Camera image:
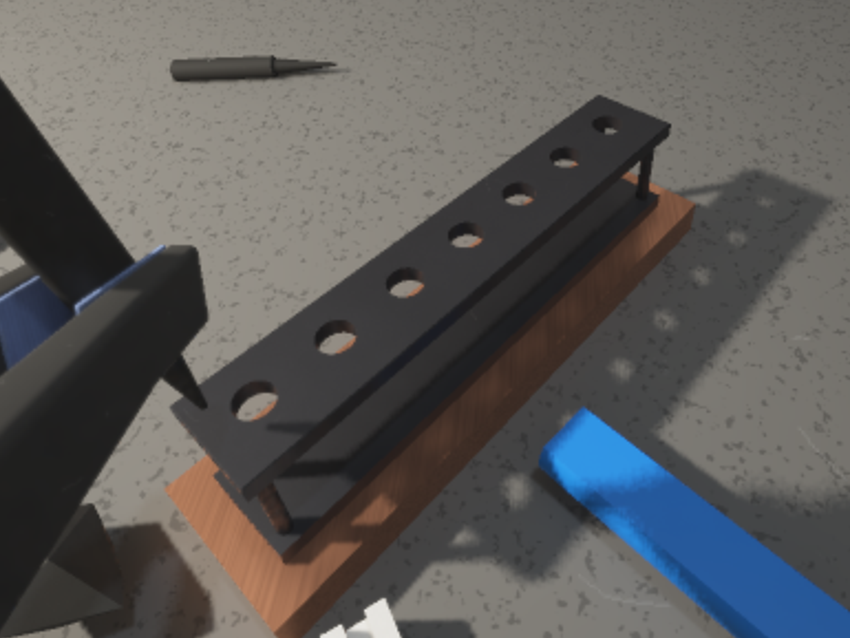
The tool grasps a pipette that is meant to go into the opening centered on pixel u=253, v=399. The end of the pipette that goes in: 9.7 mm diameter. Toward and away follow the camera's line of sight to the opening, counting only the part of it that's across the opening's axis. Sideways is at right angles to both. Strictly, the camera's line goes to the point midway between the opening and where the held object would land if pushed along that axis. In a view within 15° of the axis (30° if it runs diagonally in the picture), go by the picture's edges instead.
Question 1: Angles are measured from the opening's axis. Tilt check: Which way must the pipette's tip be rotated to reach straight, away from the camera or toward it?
The tip must be rotated 6° toward the camera.
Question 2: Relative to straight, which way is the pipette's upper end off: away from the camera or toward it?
Its upper end is off toward the camera.
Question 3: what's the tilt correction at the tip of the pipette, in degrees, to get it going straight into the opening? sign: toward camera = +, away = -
+6°
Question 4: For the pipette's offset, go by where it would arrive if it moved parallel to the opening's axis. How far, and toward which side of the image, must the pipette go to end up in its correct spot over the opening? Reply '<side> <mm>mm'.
right 10.7mm
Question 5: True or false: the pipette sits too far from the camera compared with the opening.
False
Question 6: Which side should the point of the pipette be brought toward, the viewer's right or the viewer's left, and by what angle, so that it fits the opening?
The viewer's left, 5°
